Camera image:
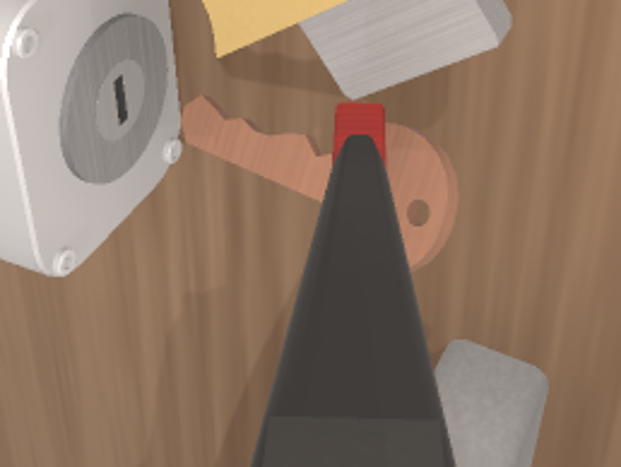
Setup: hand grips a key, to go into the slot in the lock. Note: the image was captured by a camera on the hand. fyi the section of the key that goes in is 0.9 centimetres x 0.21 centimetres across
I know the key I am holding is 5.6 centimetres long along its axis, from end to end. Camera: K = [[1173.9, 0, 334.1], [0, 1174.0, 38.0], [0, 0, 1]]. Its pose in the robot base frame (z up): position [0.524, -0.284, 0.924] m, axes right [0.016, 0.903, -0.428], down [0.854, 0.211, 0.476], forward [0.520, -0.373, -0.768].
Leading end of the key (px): (186, 113)
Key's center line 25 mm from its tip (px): (292, 158)
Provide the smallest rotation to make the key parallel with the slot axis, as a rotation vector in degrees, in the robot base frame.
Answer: [-14, 0, -5]
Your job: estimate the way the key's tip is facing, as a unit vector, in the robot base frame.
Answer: [0.08, -0.96, -0.25]
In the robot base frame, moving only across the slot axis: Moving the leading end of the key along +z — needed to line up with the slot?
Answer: Yes
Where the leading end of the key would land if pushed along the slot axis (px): (127, 97)
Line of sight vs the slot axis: 59°
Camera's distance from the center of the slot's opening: 21.2 cm
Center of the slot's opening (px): (120, 100)
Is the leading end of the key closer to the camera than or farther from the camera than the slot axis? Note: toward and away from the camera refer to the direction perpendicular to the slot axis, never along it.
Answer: Farther
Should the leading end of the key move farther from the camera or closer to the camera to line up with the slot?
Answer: Closer
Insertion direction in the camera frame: [-0.90, -0.21, 0.37]
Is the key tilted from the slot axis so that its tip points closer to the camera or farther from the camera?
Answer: Farther
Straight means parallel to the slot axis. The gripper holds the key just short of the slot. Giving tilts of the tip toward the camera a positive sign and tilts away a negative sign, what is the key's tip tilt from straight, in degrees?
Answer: -14°
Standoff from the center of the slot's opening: 12.3 mm
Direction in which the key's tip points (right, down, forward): [-0.76, -0.25, 0.60]
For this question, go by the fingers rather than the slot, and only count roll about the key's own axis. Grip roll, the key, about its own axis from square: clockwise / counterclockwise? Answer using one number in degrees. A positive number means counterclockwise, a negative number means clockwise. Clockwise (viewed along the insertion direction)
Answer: -27
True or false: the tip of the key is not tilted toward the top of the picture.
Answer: False
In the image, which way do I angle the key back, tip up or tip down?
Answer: Tip down
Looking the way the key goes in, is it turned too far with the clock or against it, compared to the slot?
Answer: With it
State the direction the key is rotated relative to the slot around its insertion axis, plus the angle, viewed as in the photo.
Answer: clockwise, 36°
